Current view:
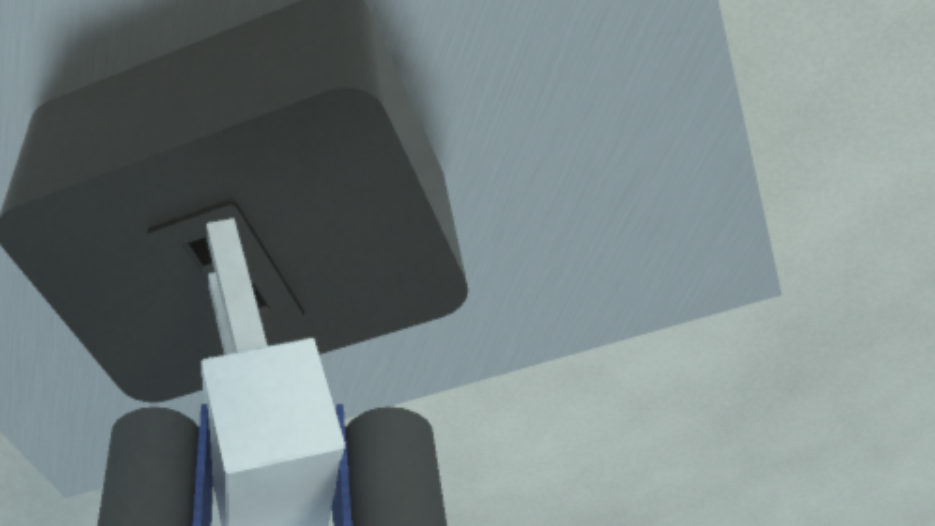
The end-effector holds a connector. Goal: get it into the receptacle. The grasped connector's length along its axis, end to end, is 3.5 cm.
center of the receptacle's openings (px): (228,278)
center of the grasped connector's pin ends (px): (221,254)
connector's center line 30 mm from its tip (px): (272,464)
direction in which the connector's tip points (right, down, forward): [-0.23, -0.76, 0.61]
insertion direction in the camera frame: [0.00, -0.61, 0.79]

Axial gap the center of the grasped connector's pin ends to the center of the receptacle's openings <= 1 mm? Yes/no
no
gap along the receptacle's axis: 13 mm
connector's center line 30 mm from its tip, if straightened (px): (210,438)
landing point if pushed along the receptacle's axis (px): (224,191)

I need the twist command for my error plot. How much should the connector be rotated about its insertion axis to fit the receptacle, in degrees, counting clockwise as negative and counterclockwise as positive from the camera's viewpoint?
24°

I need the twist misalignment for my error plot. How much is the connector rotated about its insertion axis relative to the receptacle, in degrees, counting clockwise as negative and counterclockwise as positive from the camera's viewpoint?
-24°

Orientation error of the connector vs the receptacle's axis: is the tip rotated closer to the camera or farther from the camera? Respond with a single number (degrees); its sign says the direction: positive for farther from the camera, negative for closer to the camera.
-13

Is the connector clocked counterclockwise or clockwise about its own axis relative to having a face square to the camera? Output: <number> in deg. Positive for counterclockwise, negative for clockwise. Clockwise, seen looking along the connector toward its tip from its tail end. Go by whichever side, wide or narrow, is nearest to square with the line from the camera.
-7

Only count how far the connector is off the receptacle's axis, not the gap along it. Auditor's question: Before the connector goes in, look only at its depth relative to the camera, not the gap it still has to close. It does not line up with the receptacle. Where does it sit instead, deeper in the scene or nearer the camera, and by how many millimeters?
Nearer the camera, 18 mm

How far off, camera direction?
18 mm too close to the camera.

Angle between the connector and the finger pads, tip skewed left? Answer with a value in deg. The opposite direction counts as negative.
13

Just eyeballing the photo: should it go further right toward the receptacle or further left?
It should go further right.

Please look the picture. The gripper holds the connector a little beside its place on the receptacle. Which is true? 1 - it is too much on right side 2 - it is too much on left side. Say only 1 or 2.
2

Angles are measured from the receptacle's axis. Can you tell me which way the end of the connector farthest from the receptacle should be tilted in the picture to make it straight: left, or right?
Left

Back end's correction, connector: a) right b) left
b
